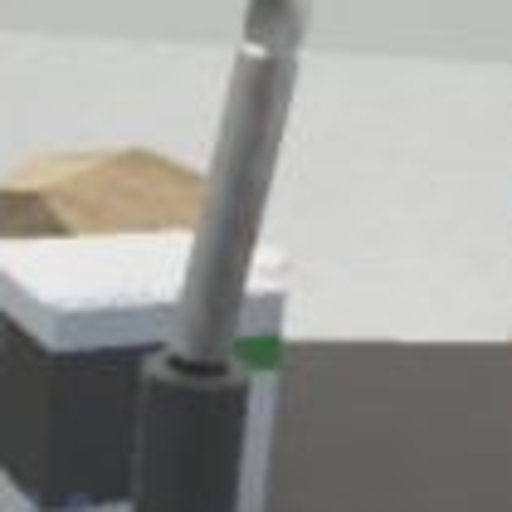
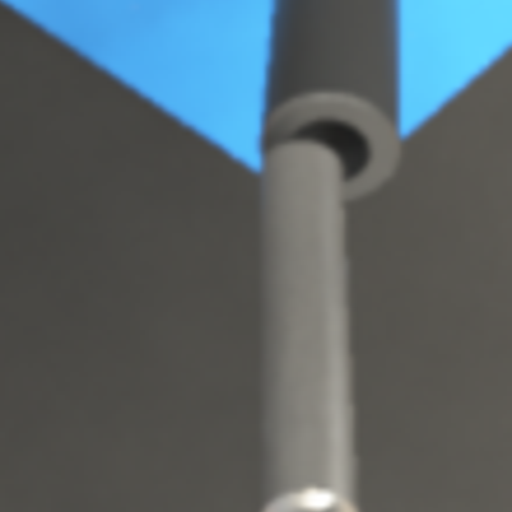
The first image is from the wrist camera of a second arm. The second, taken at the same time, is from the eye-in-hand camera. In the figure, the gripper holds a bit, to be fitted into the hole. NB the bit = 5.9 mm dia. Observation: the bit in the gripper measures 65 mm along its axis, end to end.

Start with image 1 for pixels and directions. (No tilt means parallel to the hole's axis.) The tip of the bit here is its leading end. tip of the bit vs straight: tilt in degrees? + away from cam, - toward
-4°

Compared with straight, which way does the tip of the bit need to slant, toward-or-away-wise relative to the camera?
Away from the camera

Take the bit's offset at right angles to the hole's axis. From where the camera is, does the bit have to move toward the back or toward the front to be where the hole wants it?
back

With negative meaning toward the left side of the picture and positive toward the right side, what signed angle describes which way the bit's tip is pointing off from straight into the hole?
-7°

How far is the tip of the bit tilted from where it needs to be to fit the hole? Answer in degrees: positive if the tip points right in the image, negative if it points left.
-7°
